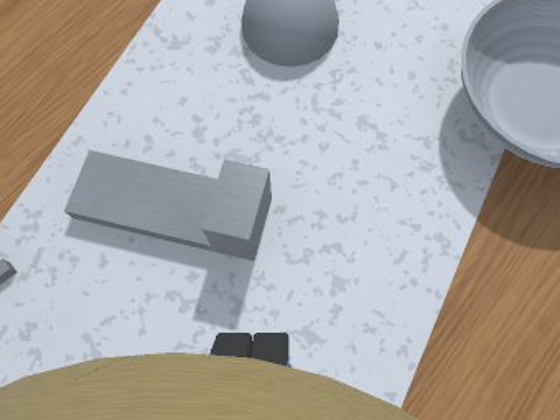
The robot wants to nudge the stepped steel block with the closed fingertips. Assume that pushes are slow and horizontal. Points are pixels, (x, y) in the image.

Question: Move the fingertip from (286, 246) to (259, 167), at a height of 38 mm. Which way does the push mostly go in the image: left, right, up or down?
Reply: up

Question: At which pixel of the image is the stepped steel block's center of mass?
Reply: (193, 206)

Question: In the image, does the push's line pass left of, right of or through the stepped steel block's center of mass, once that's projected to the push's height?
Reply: Right of it

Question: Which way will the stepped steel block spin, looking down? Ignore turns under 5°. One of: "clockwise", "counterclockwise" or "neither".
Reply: counterclockwise
